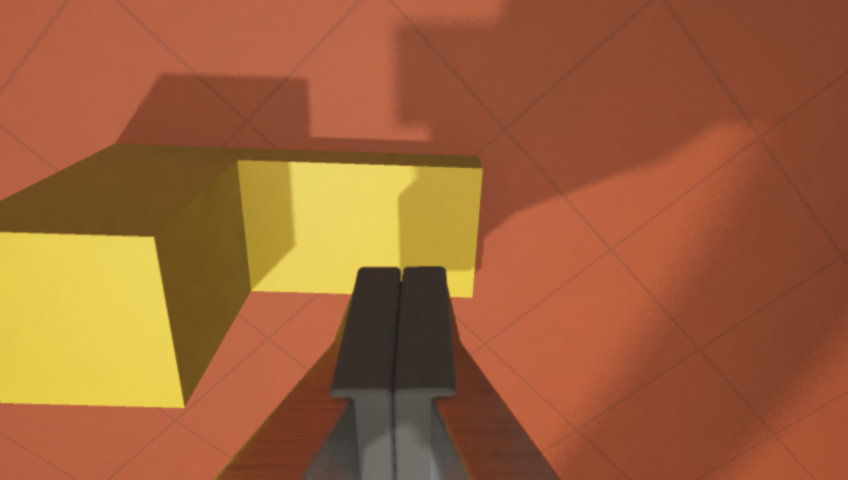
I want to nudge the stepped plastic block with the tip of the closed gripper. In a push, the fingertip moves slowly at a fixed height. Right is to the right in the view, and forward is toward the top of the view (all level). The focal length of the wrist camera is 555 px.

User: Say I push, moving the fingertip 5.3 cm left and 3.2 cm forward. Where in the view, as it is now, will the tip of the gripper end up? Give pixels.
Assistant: [143, 174]

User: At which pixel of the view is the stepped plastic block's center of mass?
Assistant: [206, 247]

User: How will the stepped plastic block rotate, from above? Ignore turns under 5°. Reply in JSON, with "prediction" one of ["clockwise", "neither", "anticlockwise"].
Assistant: {"prediction": "anticlockwise"}

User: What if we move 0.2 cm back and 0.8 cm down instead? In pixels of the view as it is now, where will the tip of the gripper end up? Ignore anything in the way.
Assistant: [404, 300]

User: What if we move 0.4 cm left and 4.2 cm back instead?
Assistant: [391, 447]
